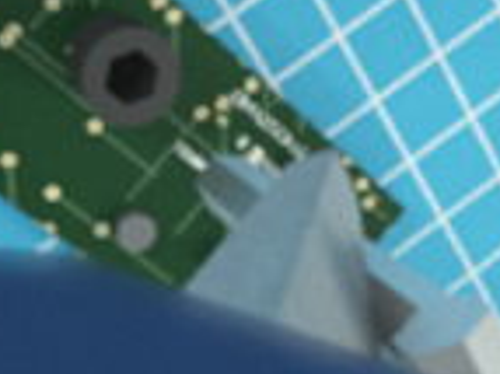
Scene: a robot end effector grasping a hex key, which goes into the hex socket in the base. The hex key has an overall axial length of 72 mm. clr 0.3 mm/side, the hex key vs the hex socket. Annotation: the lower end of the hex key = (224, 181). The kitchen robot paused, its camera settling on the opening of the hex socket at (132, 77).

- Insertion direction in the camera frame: [-0.37, -0.33, 0.87]
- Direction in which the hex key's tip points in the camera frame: [-0.28, -0.20, 0.94]
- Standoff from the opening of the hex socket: 26.0 mm
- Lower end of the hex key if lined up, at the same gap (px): (190, 130)
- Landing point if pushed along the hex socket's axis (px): (162, 122)
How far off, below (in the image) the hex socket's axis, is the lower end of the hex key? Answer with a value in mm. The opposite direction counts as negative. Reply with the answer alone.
6.7
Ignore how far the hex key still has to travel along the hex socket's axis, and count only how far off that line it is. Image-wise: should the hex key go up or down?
Up
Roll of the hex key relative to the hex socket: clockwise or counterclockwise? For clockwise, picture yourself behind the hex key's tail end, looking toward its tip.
Clockwise
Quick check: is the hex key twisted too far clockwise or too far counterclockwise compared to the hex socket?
clockwise
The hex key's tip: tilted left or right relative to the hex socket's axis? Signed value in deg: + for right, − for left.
5.1
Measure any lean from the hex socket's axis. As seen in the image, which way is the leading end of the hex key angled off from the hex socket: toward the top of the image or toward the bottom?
bottom
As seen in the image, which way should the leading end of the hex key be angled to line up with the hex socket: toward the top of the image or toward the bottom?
top
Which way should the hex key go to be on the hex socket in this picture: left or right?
left
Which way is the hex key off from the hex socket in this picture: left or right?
right
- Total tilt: 9.6°
